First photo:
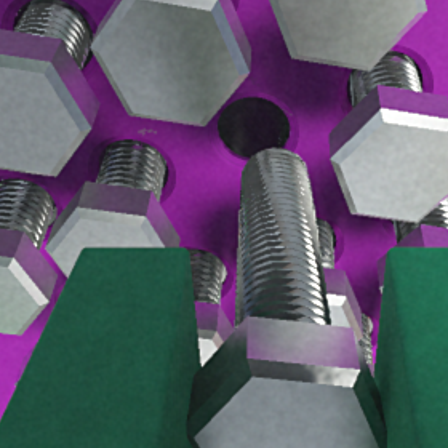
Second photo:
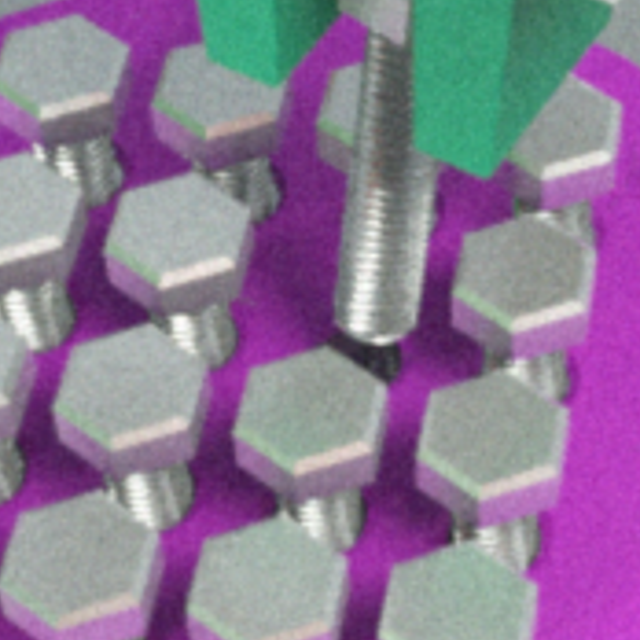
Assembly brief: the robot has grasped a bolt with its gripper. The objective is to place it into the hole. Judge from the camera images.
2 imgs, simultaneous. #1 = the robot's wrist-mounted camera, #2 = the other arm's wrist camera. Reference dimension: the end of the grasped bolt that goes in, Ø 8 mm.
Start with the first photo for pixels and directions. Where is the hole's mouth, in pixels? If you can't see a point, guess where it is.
[253, 133]

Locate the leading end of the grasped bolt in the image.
[275, 179]

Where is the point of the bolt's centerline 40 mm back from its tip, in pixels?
[287, 405]

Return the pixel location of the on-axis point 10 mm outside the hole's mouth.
[250, 180]

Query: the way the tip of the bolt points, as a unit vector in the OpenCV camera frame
[-0.04, -0.55, 0.83]

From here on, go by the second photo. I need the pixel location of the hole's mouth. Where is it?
[357, 354]

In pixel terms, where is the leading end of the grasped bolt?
[374, 316]

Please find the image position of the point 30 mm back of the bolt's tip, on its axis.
[406, 73]

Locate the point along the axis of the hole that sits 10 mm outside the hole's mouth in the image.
[353, 292]

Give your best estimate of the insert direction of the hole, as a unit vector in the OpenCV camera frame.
[0.00, 0.65, 0.76]

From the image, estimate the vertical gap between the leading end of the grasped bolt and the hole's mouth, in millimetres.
8.8 mm

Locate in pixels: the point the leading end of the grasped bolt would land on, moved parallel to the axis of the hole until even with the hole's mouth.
[377, 370]

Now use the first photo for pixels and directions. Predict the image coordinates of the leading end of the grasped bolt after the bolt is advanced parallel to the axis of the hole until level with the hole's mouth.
[276, 138]

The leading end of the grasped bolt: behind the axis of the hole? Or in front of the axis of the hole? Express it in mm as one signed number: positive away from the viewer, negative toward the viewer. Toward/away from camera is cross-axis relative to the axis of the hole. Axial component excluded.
0.5

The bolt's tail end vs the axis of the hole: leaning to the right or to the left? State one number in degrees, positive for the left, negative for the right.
-1.4

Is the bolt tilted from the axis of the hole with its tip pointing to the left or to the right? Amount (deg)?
Left, 1.4°

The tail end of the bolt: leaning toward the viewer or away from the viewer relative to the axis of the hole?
Toward

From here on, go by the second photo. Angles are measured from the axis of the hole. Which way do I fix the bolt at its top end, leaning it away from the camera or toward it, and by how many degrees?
Toward the camera, 8.0°

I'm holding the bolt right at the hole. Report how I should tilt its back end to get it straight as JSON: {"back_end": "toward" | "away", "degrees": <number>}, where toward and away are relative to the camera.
{"back_end": "toward", "degrees": 8.0}

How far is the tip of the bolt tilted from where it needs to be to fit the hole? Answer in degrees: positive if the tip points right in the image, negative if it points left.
-7.8°

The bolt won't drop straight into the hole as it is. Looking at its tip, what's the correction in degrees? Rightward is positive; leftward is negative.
+7.8°

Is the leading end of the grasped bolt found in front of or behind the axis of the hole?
In front

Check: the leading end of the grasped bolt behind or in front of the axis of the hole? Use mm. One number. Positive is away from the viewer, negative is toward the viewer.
-2.1
